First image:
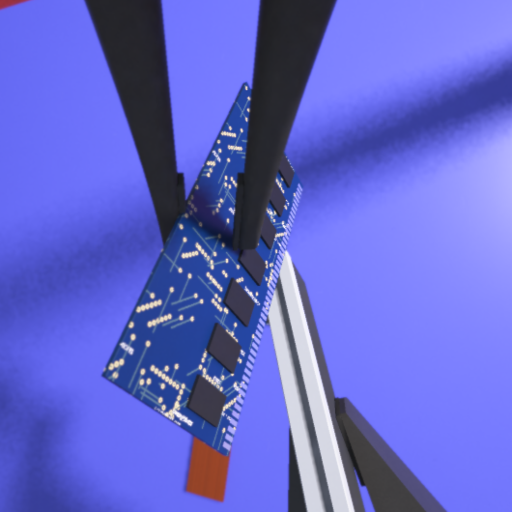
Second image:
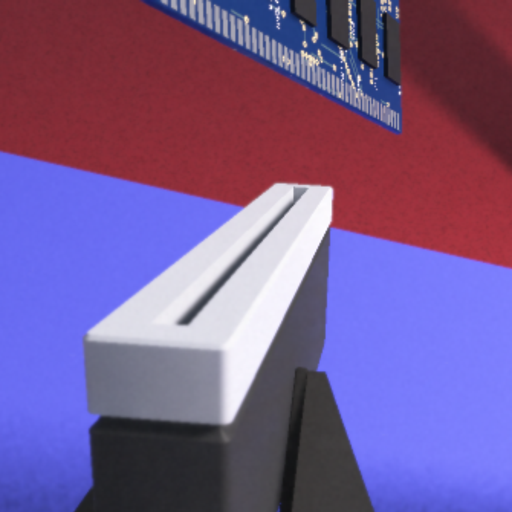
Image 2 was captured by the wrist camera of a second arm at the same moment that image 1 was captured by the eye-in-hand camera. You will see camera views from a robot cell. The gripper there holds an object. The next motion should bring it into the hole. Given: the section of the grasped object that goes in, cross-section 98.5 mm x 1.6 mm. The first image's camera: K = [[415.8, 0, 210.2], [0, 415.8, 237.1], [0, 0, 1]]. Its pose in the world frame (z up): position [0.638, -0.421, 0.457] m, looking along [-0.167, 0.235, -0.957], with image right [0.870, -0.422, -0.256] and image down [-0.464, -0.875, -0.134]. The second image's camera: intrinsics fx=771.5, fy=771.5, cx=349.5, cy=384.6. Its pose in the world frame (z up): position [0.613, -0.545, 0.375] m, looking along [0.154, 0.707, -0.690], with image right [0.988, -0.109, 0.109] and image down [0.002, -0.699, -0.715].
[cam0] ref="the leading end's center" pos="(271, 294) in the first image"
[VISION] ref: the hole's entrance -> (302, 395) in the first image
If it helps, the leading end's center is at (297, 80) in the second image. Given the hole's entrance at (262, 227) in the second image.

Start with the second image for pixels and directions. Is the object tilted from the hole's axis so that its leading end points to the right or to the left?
Right
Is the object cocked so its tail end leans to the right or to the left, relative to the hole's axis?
Left
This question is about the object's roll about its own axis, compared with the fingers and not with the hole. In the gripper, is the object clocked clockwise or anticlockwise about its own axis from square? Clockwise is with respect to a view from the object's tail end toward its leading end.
Clockwise
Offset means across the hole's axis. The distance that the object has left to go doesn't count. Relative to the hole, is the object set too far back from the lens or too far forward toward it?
Too far back from the lens, 27.4 mm.
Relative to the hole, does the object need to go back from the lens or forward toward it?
Forward toward the lens, 27.4 mm.
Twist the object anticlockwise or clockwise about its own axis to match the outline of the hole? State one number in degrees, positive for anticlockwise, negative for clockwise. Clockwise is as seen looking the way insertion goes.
21.2
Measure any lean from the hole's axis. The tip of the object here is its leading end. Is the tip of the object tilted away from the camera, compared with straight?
No
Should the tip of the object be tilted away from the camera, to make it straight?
Yes
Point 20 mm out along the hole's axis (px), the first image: (286, 383)
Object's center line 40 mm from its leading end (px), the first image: (208, 213)
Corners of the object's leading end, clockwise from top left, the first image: (298, 192), (302, 191), (231, 446), (226, 445)
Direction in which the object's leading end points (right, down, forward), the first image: [0.51, 0.63, 0.59]
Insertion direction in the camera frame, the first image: [0.40, 0.46, 0.79]
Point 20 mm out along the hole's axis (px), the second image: (265, 82)
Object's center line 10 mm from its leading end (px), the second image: (295, 19)
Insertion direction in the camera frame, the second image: [-0.06, 0.93, 0.36]
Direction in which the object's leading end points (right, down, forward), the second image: [0.03, 0.99, 0.10]
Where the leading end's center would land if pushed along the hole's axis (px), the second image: (293, 202)
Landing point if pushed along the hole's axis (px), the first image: (287, 314)
